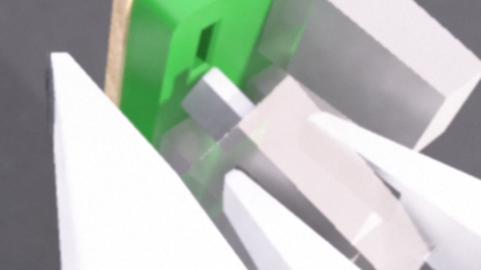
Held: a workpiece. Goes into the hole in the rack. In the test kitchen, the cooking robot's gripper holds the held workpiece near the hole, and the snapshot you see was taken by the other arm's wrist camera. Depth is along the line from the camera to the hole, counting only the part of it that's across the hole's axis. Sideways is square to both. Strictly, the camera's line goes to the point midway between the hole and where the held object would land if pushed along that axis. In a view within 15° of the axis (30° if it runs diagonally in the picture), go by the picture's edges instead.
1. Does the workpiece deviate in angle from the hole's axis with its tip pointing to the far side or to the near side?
Near side

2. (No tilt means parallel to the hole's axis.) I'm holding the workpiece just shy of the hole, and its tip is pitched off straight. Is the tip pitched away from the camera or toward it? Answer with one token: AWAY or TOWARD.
TOWARD

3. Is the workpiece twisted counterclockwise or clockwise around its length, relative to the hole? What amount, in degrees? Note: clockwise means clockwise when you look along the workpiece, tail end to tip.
0°

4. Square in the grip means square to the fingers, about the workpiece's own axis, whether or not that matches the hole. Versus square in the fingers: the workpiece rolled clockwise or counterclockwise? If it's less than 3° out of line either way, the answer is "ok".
ok

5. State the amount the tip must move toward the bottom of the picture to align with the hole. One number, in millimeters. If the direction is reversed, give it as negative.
-7

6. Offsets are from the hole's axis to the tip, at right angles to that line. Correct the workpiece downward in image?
No

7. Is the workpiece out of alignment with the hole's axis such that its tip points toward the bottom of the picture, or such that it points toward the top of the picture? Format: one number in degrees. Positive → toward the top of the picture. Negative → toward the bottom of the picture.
+1

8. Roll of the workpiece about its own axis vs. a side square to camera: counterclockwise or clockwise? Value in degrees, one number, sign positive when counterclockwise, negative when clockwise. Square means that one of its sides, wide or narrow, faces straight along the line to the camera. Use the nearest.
-31
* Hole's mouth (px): [205, 48]
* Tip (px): [196, 85]
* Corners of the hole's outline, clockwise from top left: [203, 30], [218, 21], [207, 65], [193, 74]
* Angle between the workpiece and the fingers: 25°
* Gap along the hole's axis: 4 mm
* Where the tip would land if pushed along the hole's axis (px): [185, 73]
